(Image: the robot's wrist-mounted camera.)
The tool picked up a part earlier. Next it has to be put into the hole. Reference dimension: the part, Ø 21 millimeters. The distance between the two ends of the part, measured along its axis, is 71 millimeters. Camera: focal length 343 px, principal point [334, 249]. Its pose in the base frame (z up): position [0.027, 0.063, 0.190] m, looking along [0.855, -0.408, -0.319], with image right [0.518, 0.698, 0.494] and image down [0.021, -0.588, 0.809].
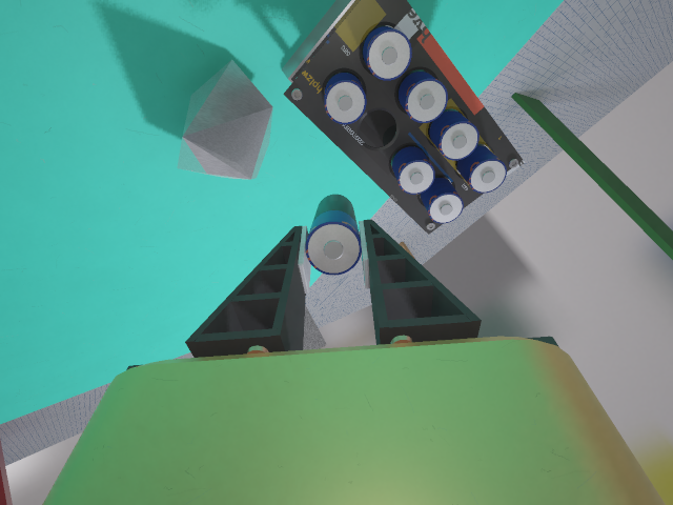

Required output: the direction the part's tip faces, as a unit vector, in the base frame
[0.82, -0.21, -0.54]

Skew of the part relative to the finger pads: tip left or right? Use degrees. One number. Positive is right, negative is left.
-1

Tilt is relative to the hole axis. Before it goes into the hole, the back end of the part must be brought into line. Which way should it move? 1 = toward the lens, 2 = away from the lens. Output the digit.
2

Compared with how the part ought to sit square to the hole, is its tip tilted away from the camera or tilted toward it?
Away from the camera

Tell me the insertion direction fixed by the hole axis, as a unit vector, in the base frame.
[0.68, 0.00, -0.73]

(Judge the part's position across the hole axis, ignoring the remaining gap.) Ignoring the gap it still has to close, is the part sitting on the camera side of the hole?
No

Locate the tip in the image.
[335, 212]

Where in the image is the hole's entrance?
[378, 129]

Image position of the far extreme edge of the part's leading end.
[339, 230]

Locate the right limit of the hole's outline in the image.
[396, 126]

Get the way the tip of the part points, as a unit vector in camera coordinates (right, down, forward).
[0.01, -0.30, 0.96]

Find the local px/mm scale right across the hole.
1.7

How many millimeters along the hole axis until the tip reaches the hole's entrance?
34.5 mm

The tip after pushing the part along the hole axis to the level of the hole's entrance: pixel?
[334, 186]

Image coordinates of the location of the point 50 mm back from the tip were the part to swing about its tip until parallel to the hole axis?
[336, 267]
